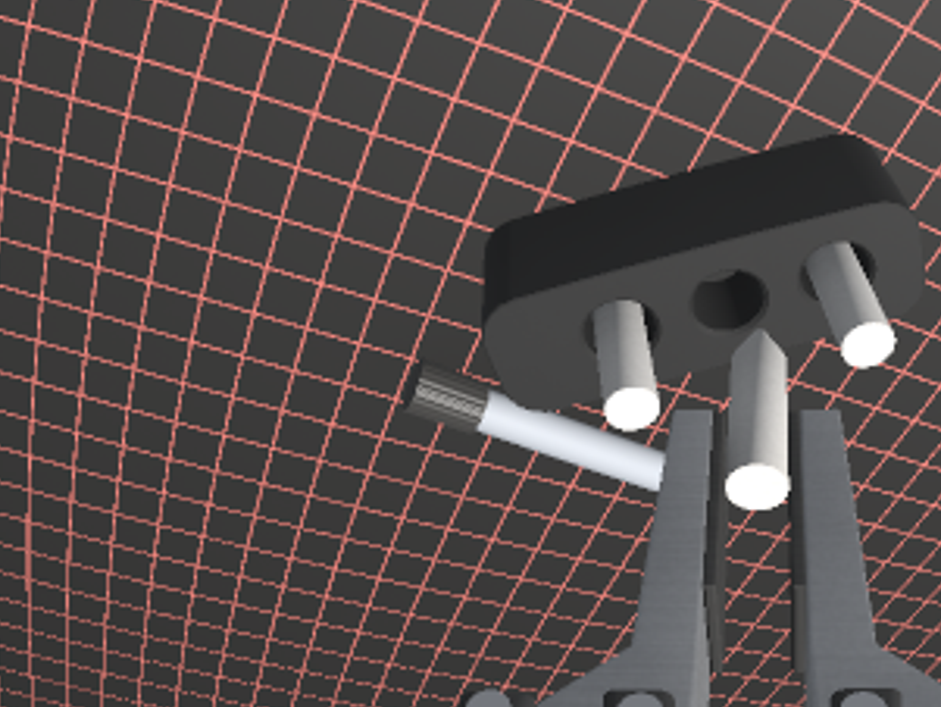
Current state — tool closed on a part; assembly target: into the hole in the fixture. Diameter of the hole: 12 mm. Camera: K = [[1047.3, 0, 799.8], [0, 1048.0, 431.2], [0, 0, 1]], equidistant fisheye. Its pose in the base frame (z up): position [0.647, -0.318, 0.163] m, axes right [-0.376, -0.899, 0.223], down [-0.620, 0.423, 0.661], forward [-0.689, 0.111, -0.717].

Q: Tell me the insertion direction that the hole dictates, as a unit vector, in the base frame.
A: [0.00, 0.00, -1.00]
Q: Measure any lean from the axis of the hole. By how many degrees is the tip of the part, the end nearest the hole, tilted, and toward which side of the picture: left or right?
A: 11° to the right
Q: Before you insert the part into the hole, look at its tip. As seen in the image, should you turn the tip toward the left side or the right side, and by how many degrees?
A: The left side, 11 degrees
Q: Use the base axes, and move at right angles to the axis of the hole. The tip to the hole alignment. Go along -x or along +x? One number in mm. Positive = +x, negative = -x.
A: 1.4
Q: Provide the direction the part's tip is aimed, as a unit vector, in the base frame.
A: [-0.11, -0.17, -0.98]
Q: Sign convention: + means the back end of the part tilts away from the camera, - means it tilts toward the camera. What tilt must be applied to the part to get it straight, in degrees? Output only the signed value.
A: +5
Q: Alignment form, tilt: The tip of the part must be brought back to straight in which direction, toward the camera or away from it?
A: The tip must be brought back 5° toward the camera.
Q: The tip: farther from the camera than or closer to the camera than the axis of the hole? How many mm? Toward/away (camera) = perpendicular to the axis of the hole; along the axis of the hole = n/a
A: 0.8 mm farther
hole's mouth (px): [728, 303]
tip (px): [759, 334]
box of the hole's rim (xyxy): [692, 273, 764, 333]
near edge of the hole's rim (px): [719, 275]
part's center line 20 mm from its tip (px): [758, 415]
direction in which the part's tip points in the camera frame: [-0.02, -0.65, 0.76]
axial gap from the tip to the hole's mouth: 9.1 mm
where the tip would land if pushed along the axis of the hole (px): [748, 301]
